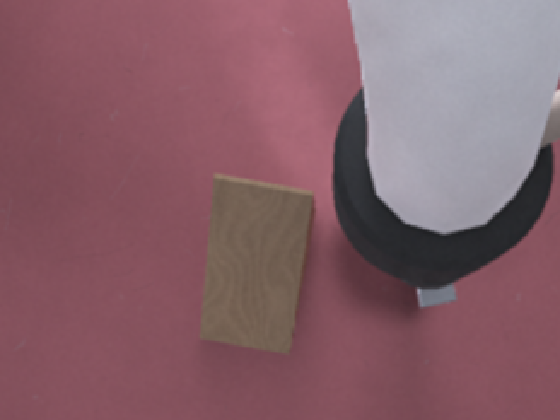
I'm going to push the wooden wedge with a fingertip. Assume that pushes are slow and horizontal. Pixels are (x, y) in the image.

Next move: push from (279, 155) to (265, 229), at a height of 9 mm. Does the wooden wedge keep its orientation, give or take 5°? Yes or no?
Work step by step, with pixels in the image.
In the image, it goes mostly down.
The center of mass is at (259, 249).
The push's line passes through the center of mass.
Pushing down, through the center of mass, slides it with almost no turn.
Answer: Yes
